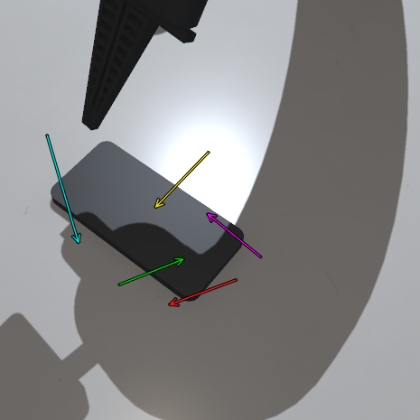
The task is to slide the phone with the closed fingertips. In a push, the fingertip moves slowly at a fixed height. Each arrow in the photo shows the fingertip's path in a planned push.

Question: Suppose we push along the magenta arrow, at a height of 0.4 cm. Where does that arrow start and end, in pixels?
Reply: From [260, 257] to [208, 214]

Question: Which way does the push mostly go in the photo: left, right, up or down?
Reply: left

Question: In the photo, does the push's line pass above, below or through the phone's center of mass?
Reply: Above it

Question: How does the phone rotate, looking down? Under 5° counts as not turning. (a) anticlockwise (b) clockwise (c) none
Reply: a
